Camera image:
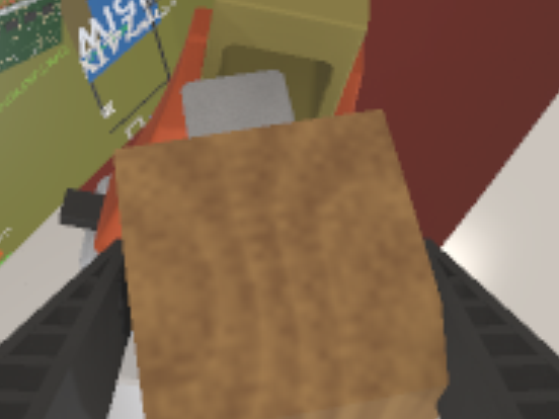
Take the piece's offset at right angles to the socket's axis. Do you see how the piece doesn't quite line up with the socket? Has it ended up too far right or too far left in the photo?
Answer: It's ended up too far left.
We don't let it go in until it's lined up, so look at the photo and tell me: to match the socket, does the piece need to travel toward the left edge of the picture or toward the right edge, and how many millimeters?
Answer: Toward the right edge, 9 mm
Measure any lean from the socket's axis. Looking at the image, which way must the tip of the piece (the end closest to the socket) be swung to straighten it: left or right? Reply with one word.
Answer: right
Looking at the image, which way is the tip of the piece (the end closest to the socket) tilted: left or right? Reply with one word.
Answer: left
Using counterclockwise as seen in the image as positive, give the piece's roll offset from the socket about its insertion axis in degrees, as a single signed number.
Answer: 10
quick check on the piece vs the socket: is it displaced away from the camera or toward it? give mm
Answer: away from the camera, 4 mm
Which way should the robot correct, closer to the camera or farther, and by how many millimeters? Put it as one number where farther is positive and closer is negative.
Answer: -4 mm
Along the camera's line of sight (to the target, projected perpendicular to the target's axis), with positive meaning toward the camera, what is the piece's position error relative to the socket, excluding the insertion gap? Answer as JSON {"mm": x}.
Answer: {"mm": -4}
